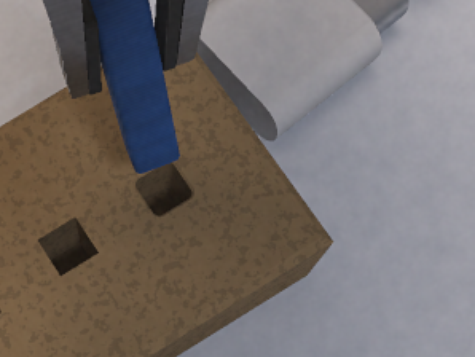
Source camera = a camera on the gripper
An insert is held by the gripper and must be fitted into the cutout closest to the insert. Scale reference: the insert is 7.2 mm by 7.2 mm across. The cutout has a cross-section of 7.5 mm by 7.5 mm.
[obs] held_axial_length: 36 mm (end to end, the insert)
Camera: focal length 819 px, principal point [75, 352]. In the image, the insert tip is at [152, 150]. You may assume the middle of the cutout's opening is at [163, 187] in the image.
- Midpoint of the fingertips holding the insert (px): [127, 69]
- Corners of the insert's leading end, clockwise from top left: [123, 141], [167, 125], [182, 159], [136, 176]
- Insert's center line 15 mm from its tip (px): [135, 81]
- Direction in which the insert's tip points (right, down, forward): [0.24, 0.41, 0.88]
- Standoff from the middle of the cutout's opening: 12.3 mm
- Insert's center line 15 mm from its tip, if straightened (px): [155, 103]
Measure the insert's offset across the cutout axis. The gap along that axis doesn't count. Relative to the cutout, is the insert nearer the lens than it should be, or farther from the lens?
Farther
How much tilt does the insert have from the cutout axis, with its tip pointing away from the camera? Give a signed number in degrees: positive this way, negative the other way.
-12.9
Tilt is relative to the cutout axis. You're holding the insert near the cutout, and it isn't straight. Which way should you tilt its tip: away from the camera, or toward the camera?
away
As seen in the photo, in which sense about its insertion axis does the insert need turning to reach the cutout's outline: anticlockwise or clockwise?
anticlockwise
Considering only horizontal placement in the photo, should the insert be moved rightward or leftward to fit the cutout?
It should be moved rightward.
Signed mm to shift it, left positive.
-2.4 mm
